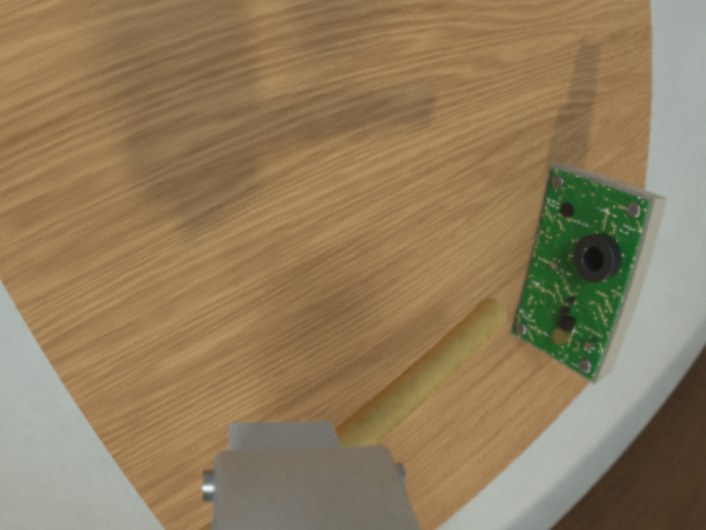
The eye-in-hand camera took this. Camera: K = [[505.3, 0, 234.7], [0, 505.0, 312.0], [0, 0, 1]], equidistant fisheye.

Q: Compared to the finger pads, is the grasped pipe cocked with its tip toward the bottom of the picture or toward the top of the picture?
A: up

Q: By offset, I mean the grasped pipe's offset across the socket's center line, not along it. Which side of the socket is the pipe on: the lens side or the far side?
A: the lens side

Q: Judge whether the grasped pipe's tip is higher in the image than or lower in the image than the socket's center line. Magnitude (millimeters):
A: lower, 7.5 mm

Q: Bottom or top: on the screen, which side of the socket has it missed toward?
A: bottom

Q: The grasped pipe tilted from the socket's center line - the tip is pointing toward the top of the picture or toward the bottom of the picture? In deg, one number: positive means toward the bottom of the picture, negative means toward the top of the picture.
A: -18

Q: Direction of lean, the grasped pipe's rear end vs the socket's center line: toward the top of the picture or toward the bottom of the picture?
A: down
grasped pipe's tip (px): [493, 312]
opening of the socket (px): [592, 259]
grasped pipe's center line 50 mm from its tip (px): [381, 415]
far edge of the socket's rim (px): [583, 262]
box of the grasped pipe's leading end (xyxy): [480, 298, 506, 326]
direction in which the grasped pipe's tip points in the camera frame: [0.79, -0.48, 0.38]
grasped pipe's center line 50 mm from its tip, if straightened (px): [364, 352]
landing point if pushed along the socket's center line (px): [607, 273]
